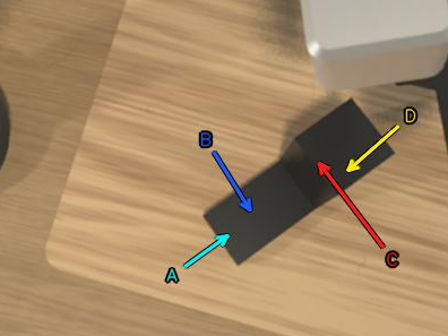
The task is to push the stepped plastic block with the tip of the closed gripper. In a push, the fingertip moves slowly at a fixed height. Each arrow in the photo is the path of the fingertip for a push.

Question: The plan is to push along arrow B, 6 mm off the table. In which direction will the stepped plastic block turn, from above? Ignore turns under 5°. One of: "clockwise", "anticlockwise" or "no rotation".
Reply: anticlockwise
